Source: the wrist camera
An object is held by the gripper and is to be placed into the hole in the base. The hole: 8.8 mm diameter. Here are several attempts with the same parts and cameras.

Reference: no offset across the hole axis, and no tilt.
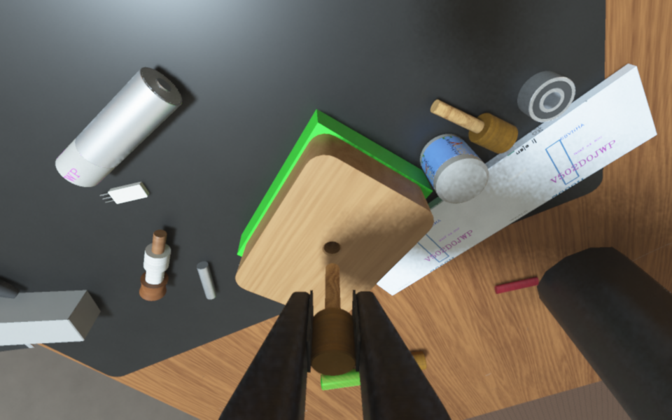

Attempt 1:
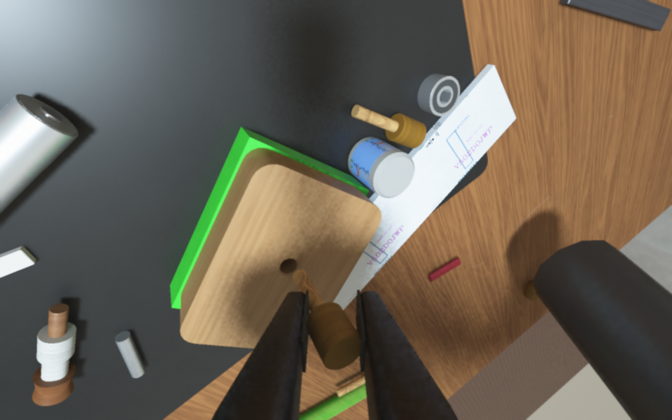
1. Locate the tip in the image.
(299, 275)
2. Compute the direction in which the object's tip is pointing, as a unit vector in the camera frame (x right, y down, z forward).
[-0.43, -0.43, 0.79]

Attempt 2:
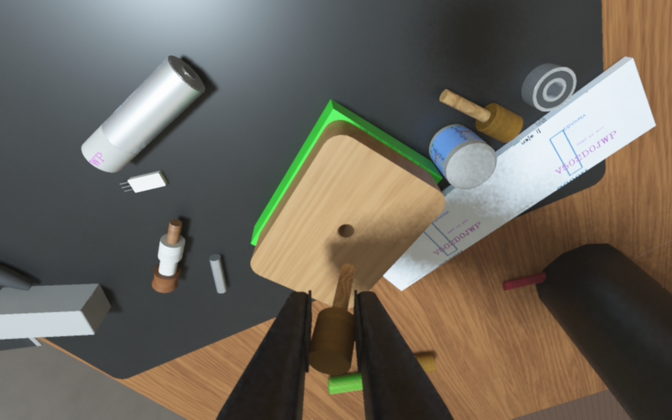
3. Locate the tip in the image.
(348, 268)
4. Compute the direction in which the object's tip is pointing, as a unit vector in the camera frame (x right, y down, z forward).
[0.18, -0.56, 0.81]

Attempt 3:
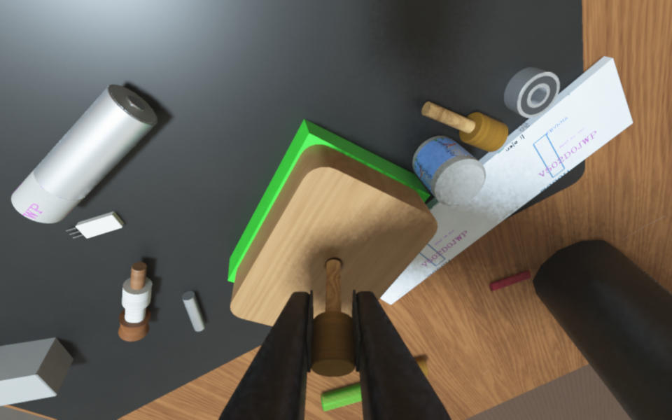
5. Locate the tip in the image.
(333, 264)
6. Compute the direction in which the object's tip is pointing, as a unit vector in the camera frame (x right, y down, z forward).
[0.00, -0.67, 0.74]

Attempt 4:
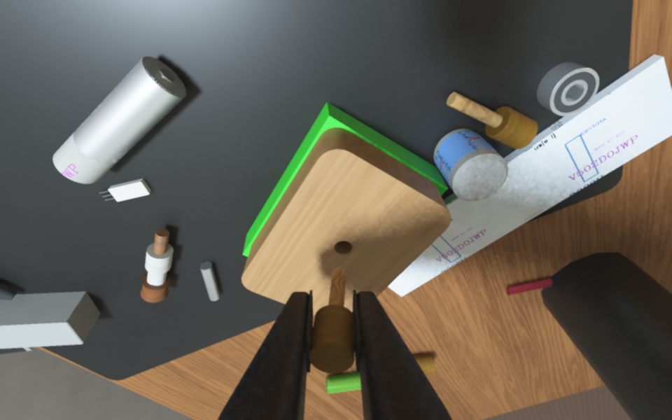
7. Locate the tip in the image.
(339, 272)
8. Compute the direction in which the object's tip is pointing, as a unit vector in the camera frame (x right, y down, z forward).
[0.07, -0.47, 0.88]

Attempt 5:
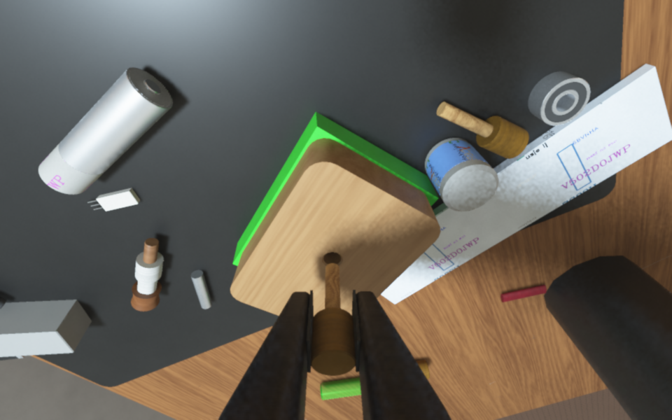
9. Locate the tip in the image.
(332, 268)
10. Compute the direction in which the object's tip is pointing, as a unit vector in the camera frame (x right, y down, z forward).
[-0.02, -0.57, 0.82]

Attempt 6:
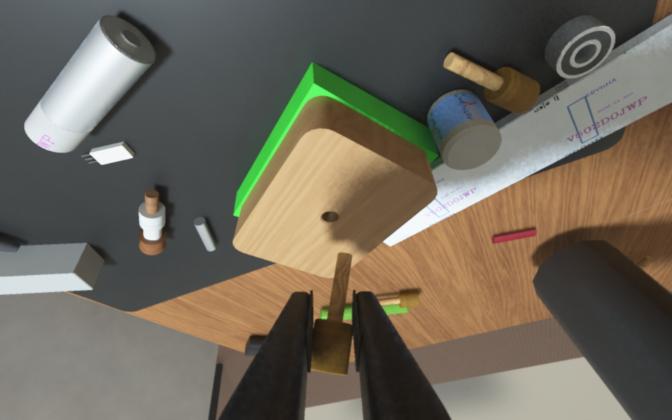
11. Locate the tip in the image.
(345, 254)
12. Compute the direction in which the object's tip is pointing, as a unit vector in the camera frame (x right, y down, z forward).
[0.16, -0.90, 0.40]

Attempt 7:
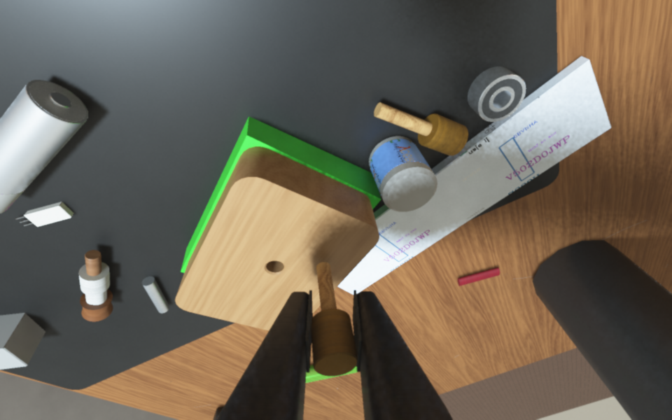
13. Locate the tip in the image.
(323, 266)
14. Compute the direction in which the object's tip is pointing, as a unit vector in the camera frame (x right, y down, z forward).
[-0.13, -0.61, 0.79]
